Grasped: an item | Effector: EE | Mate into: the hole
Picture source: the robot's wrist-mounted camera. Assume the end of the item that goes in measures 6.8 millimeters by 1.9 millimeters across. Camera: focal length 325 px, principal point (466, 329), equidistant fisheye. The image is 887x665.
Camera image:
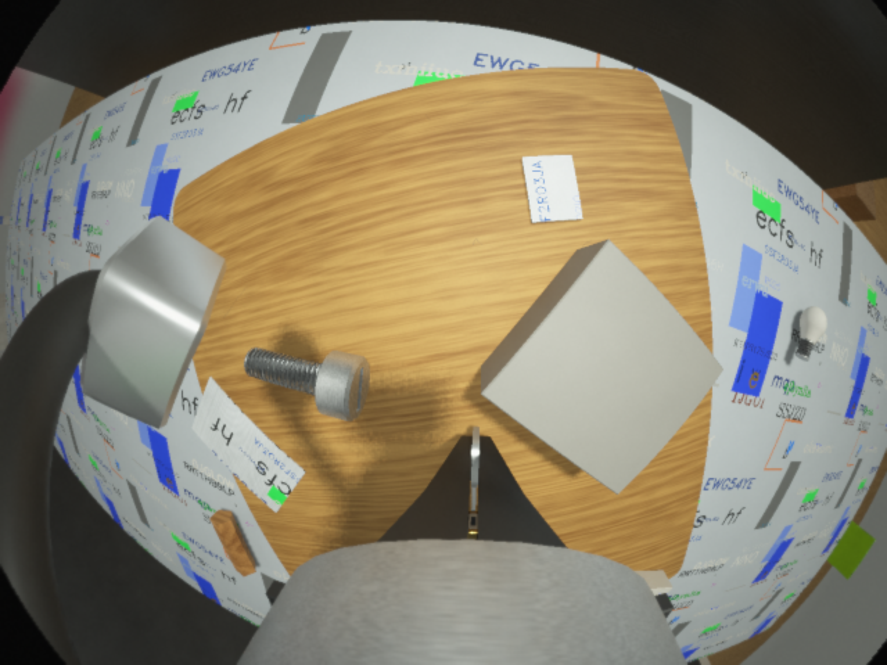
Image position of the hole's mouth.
(473, 521)

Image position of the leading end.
(473, 510)

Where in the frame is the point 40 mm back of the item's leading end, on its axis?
(475, 442)

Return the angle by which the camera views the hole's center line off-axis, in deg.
48°

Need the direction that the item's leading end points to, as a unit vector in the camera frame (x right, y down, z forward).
[-0.02, 0.99, 0.14]

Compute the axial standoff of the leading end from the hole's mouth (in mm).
7.9 mm

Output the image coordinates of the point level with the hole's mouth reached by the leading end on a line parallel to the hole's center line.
(473, 521)

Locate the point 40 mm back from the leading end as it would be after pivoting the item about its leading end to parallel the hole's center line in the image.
(475, 442)

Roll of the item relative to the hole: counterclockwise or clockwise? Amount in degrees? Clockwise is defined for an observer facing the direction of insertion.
Unclear from this view: probably between 13° clockwise and 26° counterclockwise. I'd look again from closer, or from another side.
